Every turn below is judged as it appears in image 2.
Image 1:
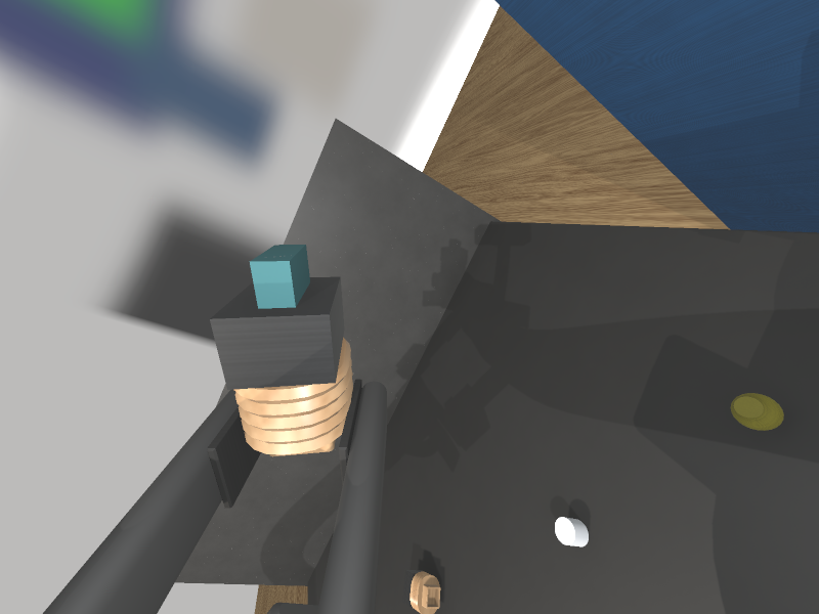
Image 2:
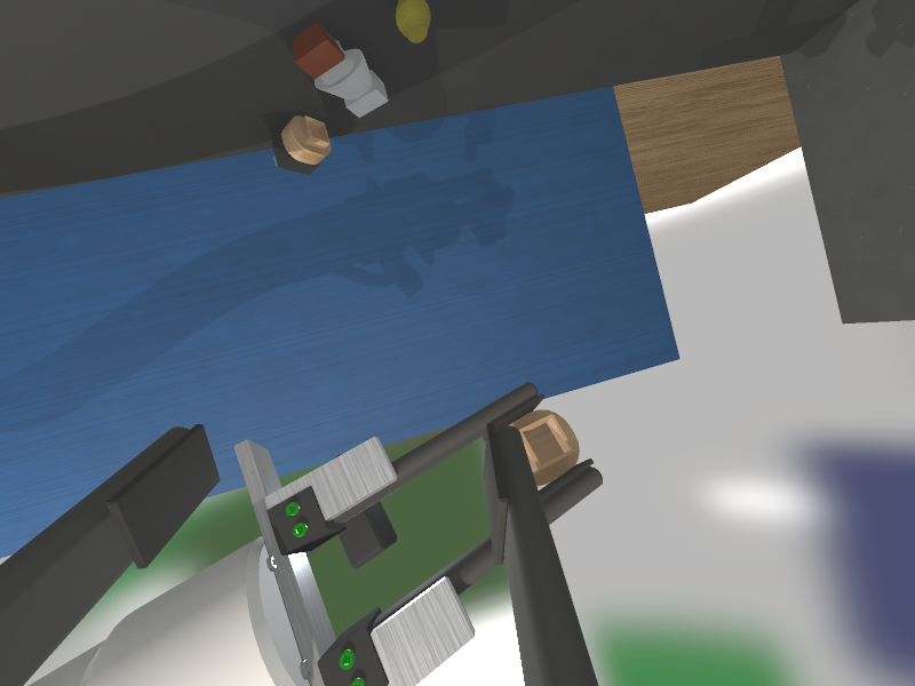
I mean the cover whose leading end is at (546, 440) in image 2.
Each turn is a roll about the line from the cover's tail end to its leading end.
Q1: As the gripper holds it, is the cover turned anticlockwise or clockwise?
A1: Clockwise
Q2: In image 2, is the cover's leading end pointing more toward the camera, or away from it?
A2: Toward
